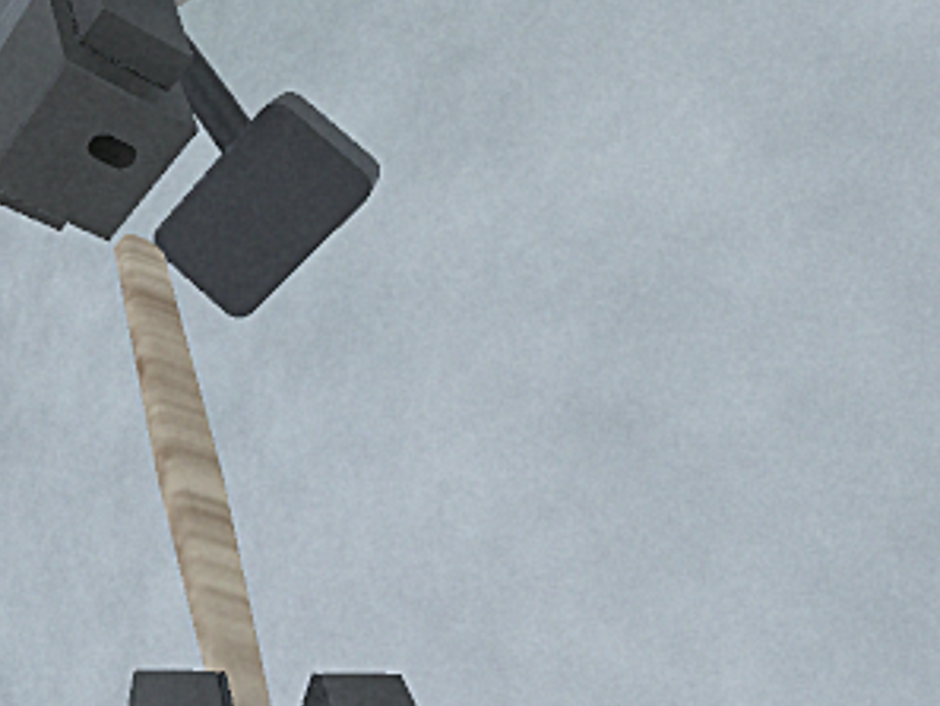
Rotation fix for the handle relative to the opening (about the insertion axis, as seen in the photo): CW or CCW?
CW

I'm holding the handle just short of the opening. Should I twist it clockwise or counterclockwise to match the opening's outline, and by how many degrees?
Clockwise, 8 degrees.

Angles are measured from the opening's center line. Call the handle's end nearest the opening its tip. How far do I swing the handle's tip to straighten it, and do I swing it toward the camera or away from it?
8°, toward the camera

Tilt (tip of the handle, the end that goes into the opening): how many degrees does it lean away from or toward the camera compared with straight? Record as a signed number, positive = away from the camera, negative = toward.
8°

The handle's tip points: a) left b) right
b

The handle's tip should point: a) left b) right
a
